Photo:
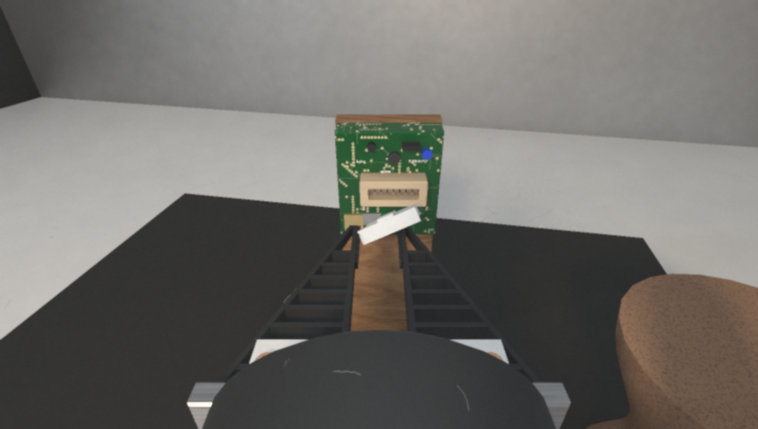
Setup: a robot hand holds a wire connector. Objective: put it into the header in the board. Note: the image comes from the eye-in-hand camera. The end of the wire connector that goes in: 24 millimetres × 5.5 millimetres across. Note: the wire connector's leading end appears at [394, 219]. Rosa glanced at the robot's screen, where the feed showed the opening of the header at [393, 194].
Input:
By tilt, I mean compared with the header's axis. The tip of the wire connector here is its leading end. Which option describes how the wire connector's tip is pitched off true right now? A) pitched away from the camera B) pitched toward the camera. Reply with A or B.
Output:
A
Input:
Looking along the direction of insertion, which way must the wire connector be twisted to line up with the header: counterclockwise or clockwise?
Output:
clockwise
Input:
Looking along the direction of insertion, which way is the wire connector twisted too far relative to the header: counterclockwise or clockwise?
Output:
counterclockwise
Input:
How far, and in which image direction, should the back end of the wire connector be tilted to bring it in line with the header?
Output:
6° to the right
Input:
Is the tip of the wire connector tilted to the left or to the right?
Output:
The tip is tilted to the right.
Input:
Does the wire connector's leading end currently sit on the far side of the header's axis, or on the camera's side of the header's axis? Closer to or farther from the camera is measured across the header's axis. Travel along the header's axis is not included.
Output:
Far side
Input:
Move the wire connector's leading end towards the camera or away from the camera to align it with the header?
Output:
Towards
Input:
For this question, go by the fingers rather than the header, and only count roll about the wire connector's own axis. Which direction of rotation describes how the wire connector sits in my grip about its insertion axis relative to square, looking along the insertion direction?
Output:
Counterclockwise
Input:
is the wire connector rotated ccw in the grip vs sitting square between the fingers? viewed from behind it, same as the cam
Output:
yes
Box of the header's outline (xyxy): [367, 189, 419, 200]
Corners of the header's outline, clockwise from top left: [367, 189], [419, 189], [418, 200], [368, 200]
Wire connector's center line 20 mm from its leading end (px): [389, 225]
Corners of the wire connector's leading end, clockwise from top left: [368, 223], [415, 203], [420, 214], [372, 234]
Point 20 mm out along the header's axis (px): [395, 216]
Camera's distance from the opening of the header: 18.8 cm
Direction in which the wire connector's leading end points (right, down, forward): [0.14, -0.12, 0.98]
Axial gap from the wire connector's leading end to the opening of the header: 13.0 mm
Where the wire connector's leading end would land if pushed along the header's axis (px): [393, 204]
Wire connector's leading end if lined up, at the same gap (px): [394, 208]
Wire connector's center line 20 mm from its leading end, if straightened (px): [395, 245]
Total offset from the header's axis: 5.7 mm
